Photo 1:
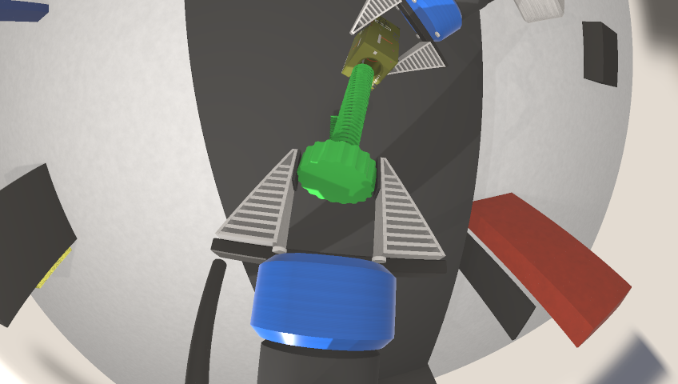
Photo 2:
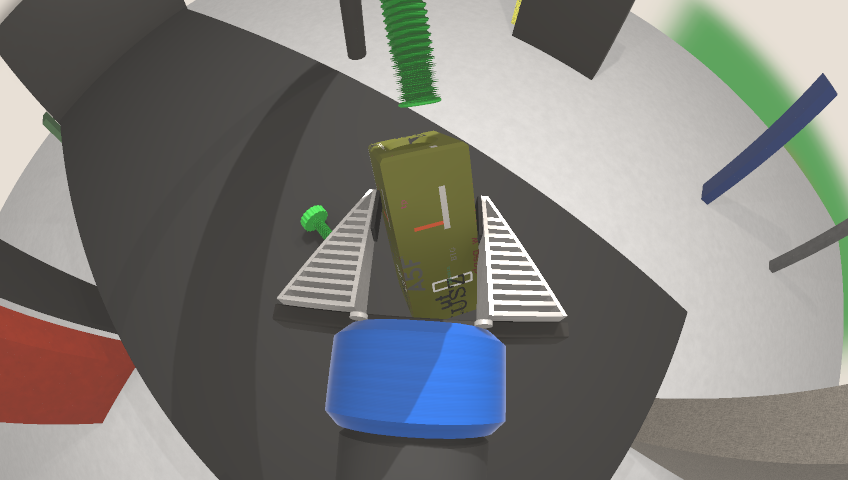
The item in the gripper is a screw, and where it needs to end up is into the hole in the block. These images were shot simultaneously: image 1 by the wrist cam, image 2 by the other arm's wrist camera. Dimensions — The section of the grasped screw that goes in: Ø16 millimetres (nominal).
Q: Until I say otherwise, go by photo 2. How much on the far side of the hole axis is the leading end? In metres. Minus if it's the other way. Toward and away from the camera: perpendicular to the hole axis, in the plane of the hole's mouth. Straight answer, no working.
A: -0.0014

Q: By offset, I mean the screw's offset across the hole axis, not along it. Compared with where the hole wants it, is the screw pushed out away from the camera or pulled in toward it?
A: Pulled in

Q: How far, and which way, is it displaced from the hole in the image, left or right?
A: 6.0 mm right

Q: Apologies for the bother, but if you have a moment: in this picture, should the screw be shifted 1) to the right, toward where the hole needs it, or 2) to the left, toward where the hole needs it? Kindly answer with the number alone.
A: 2
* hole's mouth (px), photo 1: (369, 68)
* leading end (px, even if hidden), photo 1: (363, 72)
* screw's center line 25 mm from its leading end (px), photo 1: (358, 92)
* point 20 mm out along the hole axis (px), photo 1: (366, 83)
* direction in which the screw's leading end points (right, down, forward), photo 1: [0.20, -0.85, 0.48]
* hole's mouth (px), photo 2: (409, 143)
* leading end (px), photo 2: (420, 104)
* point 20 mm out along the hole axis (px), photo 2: (400, 90)
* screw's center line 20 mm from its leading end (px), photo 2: (411, 49)
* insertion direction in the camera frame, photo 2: [0.15, 0.87, 0.47]
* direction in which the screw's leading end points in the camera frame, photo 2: [0.15, 0.87, 0.47]
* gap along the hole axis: 0.0138 m
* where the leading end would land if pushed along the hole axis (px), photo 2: (426, 141)
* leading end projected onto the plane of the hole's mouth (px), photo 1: (365, 62)
